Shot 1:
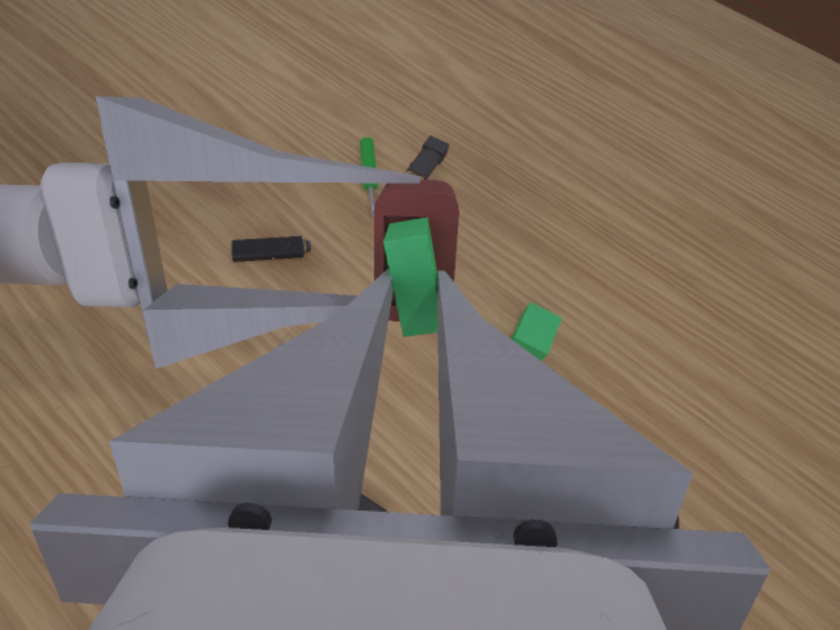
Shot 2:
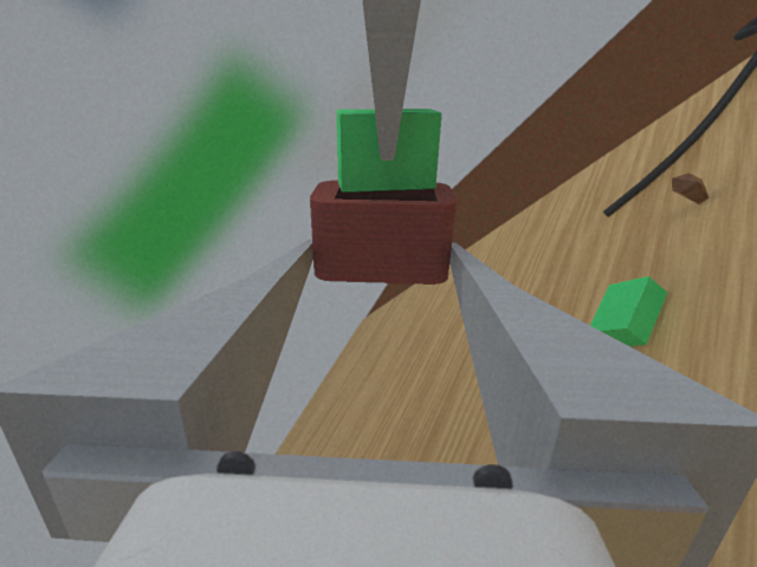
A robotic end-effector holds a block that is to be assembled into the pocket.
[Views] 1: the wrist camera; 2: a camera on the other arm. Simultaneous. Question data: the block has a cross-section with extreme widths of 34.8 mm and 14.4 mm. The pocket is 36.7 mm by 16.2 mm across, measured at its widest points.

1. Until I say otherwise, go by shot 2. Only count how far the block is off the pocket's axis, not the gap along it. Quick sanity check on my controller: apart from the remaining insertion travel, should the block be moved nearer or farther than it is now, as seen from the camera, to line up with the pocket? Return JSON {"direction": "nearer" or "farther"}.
{"direction": "nearer"}
